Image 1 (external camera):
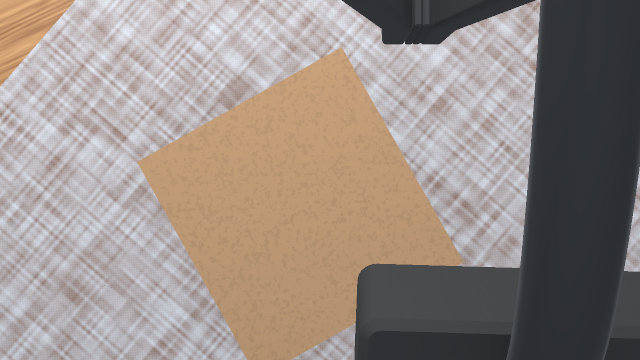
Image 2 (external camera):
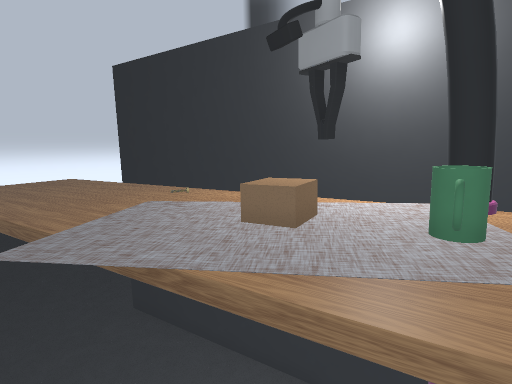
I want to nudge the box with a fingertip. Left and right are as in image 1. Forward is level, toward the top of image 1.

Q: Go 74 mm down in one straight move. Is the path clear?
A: Yes.
